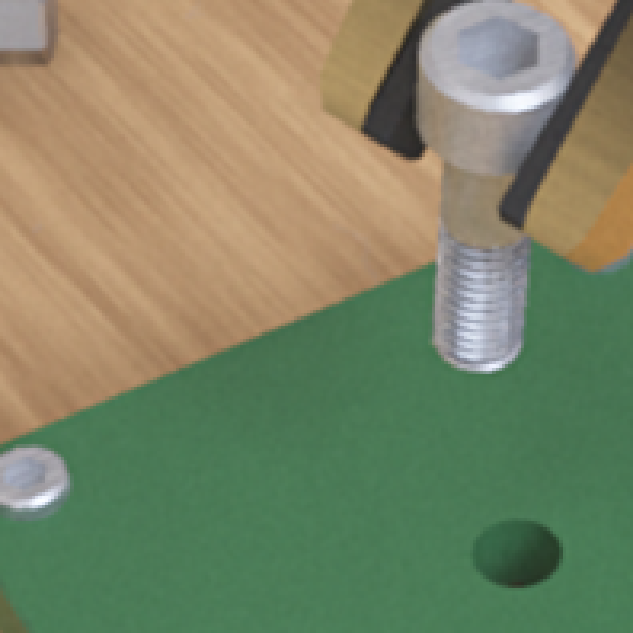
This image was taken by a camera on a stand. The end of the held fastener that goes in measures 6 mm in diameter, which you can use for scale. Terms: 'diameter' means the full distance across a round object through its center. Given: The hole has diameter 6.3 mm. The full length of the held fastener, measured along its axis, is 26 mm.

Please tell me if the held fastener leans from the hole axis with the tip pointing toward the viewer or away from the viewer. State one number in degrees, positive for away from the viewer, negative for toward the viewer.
4

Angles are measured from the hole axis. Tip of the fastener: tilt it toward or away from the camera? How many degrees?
Toward, 4°

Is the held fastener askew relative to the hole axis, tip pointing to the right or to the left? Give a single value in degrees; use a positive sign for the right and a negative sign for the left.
-4

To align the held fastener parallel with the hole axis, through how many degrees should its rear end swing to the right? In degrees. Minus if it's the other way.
-4

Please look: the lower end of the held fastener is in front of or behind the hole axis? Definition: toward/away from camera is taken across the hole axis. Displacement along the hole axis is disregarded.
Behind

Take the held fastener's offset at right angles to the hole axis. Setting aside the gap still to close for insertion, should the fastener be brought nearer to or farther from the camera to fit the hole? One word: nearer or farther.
nearer

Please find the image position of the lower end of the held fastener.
(477, 339)

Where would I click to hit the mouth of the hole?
(517, 553)

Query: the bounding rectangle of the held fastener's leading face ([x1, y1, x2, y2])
[433, 306, 520, 373]

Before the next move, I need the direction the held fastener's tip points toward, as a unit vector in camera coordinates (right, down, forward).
[-0.07, 0.62, 0.78]

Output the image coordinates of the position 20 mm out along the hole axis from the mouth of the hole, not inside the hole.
(514, 350)

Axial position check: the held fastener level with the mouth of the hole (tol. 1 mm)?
No

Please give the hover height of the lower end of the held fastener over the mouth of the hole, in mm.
19.4

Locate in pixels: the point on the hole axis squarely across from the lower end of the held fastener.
(514, 357)

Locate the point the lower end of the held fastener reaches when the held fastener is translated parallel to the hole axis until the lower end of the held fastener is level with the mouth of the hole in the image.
(482, 535)
